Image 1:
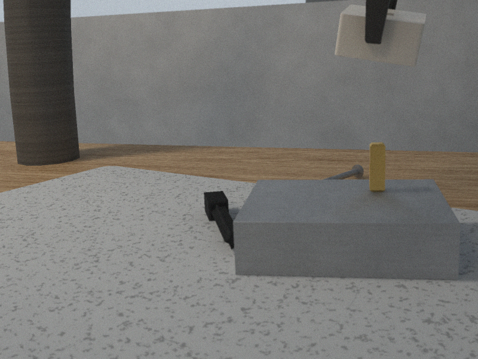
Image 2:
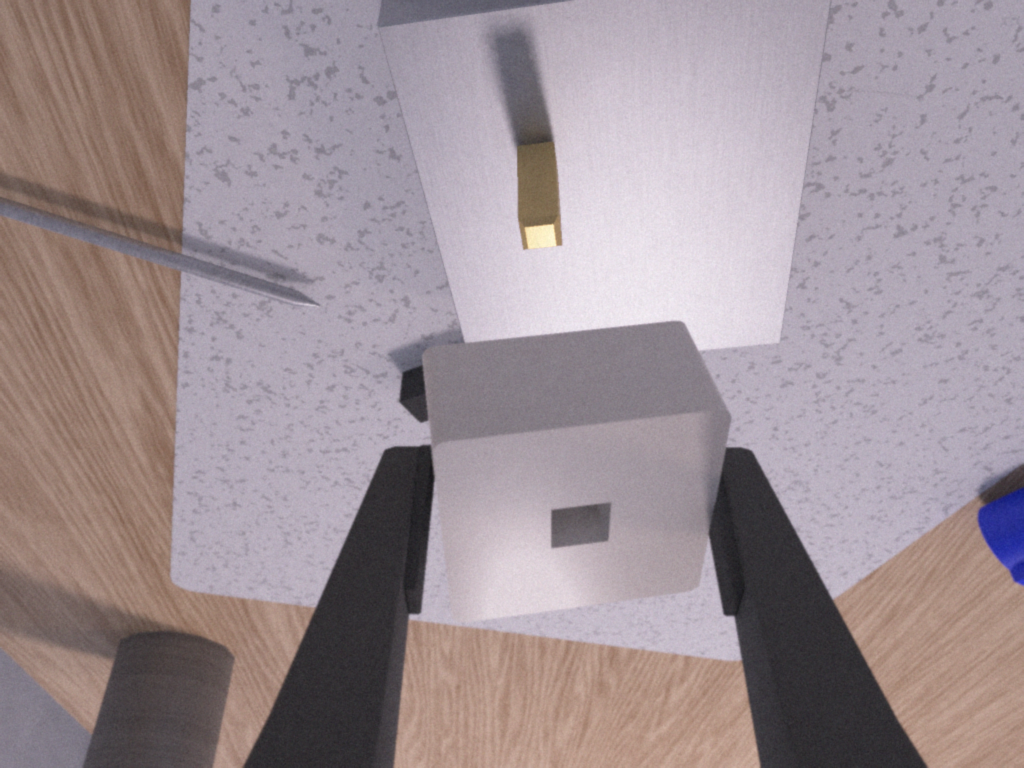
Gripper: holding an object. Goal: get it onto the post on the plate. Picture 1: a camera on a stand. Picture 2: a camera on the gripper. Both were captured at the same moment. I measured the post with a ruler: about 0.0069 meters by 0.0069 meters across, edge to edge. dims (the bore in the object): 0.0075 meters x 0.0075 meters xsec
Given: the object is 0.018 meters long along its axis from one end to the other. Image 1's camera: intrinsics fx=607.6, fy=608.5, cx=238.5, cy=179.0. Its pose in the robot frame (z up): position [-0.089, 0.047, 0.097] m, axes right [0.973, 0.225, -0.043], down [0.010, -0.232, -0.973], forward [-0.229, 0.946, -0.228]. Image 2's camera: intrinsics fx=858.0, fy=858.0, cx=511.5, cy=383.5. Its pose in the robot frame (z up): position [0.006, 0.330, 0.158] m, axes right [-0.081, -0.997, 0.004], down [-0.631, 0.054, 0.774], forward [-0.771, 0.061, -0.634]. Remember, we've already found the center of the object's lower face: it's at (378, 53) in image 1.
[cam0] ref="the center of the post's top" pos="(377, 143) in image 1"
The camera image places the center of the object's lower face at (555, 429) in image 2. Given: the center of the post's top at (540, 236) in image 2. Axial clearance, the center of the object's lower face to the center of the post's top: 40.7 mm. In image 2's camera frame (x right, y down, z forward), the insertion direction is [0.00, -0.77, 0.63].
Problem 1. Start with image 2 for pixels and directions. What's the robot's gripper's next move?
Tilt the object's back end 9 degrees left and 10 degrees away from the camera, pivoting on its leading end. Roll it 7 degrees counterclockwise, as seen from its back end. Move the object 1.0 mm left. Then push it straight on.
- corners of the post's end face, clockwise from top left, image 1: (371, 142), (382, 142), (383, 144), (372, 144)
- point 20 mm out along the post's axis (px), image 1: (377, 99)
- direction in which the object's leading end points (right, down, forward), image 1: [-0.08, 0.91, 0.40]
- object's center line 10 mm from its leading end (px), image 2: (568, 481)
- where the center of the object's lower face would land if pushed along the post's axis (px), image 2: (546, 236)
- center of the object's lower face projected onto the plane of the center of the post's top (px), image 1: (377, 143)

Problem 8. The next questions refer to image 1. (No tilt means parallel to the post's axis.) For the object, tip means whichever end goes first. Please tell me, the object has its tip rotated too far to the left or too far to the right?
Too far to the left.

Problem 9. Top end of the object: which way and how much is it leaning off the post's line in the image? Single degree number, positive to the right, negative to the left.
9°
